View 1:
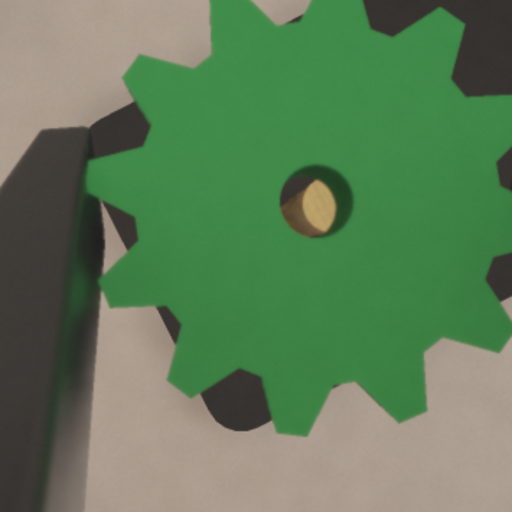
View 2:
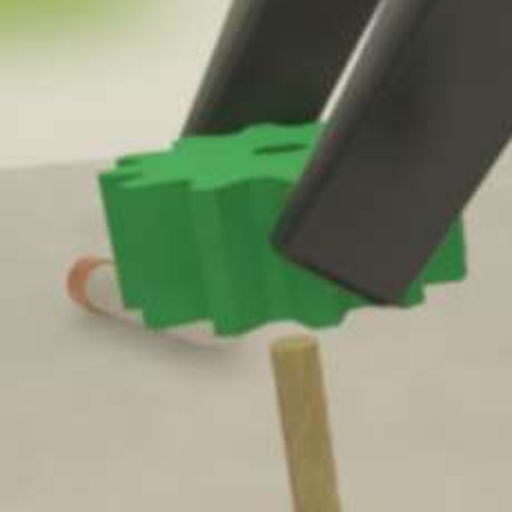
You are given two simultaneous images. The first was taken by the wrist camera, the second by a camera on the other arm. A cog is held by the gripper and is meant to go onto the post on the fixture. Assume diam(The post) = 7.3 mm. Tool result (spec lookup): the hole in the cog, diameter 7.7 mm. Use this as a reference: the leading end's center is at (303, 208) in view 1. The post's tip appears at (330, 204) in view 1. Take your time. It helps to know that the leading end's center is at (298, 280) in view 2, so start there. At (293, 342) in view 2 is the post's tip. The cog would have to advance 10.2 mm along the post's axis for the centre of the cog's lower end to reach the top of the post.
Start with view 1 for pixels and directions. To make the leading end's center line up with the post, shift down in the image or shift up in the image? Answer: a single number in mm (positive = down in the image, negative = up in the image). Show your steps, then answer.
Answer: Leading end at (303, 208), post at (330, 204)
Gap along the axis ≈ 10.2 mm
Pushed straight on, it lands at (297, 211)
Its miss has a component of 7.6 px down in the image
Scale that way ≈ 7.72 px/mm
Offset = 7.6 / 7.72 = 1.0 mm
So: -1.0
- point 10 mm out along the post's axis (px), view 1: (339, 200)
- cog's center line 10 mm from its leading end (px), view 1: (310, 204)
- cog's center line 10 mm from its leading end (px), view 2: (288, 210)
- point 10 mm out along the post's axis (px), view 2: (284, 276)
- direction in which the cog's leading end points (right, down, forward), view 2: [0.09, 0.92, 0.38]
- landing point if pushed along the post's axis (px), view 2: (307, 349)

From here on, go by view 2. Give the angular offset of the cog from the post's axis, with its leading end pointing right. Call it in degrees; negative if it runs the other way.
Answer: 0
